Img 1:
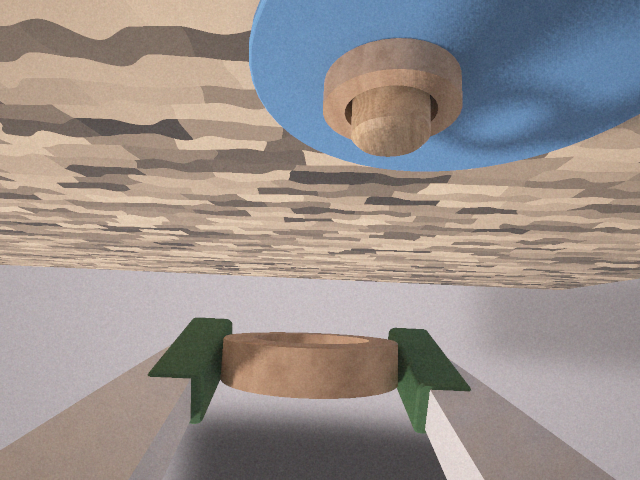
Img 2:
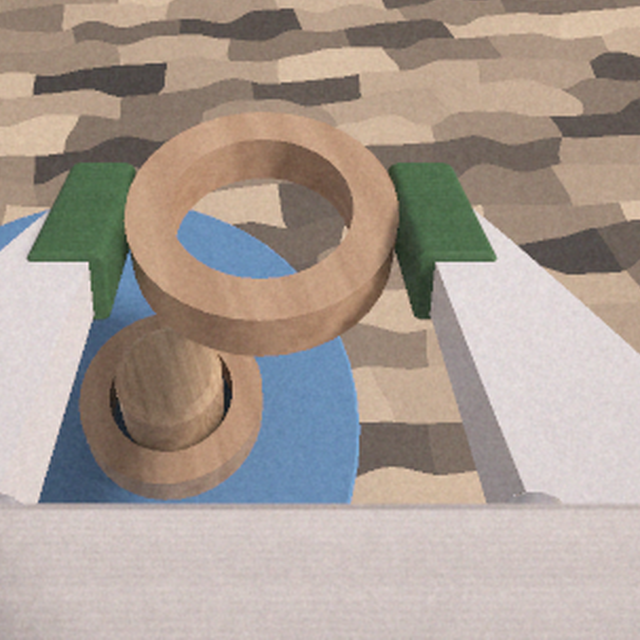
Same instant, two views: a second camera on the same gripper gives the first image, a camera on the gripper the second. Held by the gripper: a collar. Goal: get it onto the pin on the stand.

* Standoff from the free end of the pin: 58 mm
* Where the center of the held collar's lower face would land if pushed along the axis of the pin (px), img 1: (322, 123)
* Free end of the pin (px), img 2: (167, 370)
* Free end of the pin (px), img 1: (389, 142)
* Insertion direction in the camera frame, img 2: [0.00, 0.70, 0.71]
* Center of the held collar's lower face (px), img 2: (262, 241)
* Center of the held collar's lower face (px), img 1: (311, 338)
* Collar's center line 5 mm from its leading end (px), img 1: (310, 359)

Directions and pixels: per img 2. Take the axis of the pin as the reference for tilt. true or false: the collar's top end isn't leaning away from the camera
false

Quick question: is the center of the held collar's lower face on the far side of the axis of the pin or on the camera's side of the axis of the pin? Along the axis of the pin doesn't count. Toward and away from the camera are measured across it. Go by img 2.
Camera's side

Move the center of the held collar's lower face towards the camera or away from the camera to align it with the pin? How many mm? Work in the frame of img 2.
11 mm away
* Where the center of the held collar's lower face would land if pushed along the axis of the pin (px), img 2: (262, 406)
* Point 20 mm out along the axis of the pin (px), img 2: (159, 321)
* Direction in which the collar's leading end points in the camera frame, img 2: [0.02, 0.73, 0.69]
